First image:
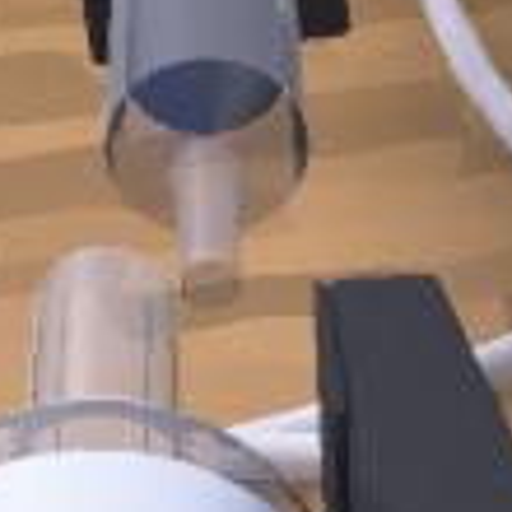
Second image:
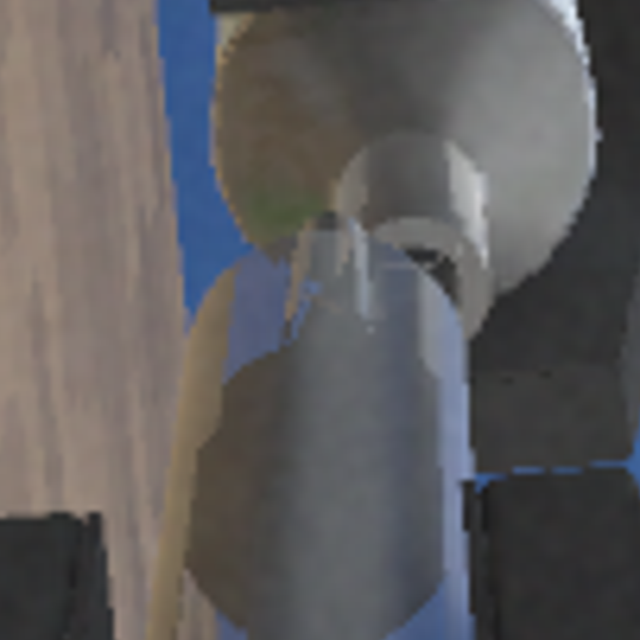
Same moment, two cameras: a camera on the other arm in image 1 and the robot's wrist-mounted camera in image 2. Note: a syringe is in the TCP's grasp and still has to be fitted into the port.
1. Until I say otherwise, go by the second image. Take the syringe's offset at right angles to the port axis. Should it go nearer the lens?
No
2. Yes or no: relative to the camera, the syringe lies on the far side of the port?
No
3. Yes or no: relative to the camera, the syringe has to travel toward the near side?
No
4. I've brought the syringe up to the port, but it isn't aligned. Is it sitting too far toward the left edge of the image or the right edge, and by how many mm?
The left edge, 4.6 mm
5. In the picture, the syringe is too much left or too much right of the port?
Too much left
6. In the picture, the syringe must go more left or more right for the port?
More right
